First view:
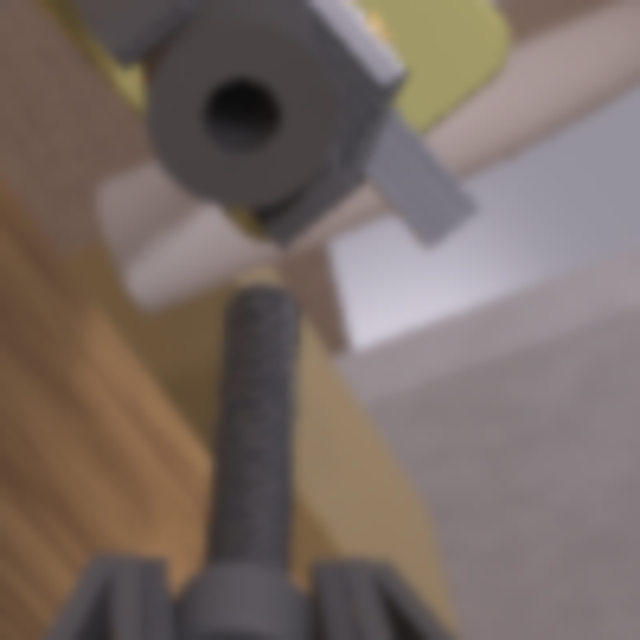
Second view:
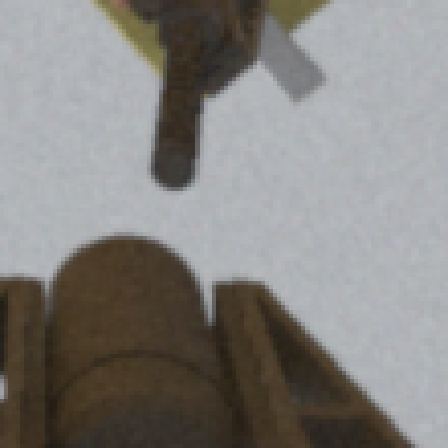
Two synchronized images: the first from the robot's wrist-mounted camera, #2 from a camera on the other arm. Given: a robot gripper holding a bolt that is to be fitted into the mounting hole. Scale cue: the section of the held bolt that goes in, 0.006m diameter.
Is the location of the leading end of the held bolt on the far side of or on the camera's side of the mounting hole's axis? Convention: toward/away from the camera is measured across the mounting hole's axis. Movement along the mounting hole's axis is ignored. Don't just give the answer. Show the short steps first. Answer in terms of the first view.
The first view: tip at (262,310), mounting hole at (241,116)
The second view: tip at (172,173), mounting hole at (124,309)
Let g be the gap along the axis, d the offset away from the first view's camera, and s the offset to the right in the first view
s ≈ -1.7 mm
In the first view it looks 15.0 mm out along the axis: 0.28 g + 0.96 d + 0.02 s = 15.0
In the second view it looks 15.1 mm out along the axis: 0.48 g + 0.31 d - 0.82 s = 15.1
Solving: g = 22.7 mm, d = 9.0 mm
Answer: far side
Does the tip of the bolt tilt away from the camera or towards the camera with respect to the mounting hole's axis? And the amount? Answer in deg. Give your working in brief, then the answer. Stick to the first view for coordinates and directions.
Tip at (262,310)
30 mm back along its center line: (244,603)
If it were straight, that would be at (298,484)
The difference has a component of 118.1 px away from the camera
At about 14.6 px/mm, that's 118.1 / 14.6 = 8.1 mm
Its back end leans asin(8.1 / 30) = 16° that way, so its tip points towards the camera
Answer: 16° towards
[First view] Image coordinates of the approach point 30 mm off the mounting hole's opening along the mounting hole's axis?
(267,227)
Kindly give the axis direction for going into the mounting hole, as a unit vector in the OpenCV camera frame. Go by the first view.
[0.02, -0.15, 0.99]
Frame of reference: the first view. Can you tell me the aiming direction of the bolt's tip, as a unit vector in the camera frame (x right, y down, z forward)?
[0.13, -0.44, 0.89]
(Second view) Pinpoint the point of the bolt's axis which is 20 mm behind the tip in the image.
(183,79)
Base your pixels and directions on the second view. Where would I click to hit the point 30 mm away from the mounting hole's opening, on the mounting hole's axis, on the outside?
(110,191)
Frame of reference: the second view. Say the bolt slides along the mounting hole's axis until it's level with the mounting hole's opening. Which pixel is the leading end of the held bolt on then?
(194,259)
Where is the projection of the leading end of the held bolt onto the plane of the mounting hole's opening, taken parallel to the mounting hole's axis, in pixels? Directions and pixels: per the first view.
(243,216)
